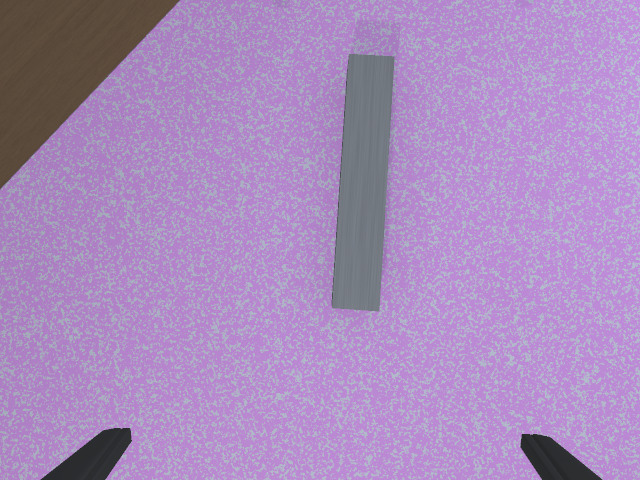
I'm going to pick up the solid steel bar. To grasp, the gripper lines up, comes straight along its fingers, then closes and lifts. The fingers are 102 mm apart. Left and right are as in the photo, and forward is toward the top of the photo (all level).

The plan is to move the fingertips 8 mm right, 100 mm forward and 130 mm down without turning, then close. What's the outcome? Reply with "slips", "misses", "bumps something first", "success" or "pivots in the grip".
success

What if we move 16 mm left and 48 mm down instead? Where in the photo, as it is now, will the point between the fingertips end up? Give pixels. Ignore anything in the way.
(282, 380)

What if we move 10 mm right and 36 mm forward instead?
(360, 298)

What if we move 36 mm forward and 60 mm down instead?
(323, 285)

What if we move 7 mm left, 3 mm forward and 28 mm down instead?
(302, 390)

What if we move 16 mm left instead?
(262, 436)

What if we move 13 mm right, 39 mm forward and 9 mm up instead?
(376, 291)
